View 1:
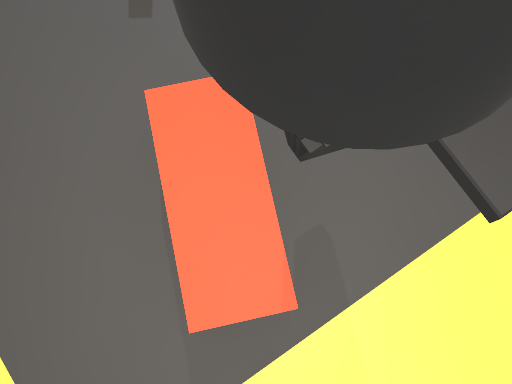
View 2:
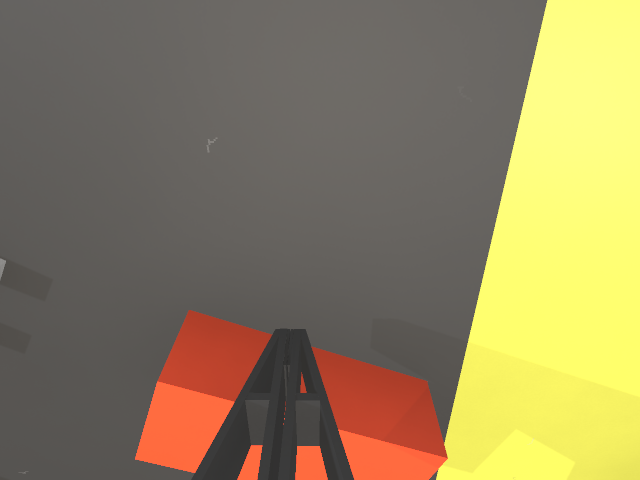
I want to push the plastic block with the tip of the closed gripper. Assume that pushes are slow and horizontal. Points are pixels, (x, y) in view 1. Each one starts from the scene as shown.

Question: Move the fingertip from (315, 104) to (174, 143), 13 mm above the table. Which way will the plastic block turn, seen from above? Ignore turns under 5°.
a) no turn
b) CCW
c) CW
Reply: b

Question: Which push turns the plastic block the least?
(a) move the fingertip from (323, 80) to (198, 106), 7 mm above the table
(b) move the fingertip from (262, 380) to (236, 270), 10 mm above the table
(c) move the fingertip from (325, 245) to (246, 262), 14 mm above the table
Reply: (b)

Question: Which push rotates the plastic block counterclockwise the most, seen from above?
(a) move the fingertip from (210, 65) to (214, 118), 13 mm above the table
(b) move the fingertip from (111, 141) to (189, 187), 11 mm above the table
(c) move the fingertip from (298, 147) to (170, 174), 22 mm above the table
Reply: (c)

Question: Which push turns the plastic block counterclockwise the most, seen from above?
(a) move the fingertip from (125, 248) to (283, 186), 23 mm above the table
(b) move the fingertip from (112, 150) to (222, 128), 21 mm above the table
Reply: (a)

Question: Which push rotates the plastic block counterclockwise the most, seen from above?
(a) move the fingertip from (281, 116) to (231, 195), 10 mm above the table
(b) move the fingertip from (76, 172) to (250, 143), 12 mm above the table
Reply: (a)
